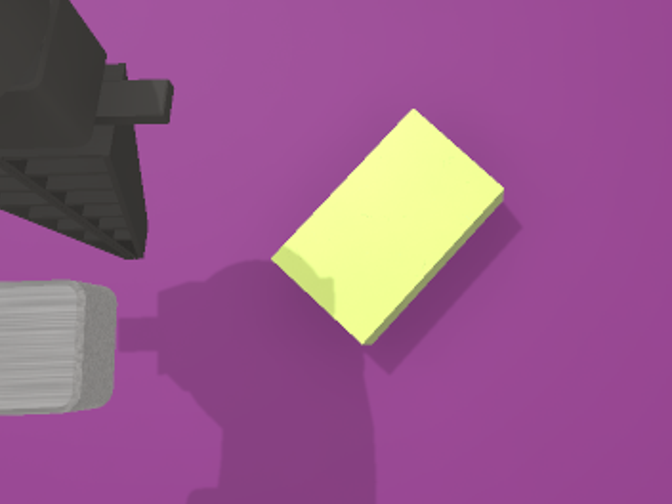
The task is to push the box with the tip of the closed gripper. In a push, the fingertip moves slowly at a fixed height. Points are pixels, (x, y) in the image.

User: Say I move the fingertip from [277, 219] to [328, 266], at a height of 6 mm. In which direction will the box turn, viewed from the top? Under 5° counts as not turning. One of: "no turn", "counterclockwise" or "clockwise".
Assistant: counterclockwise
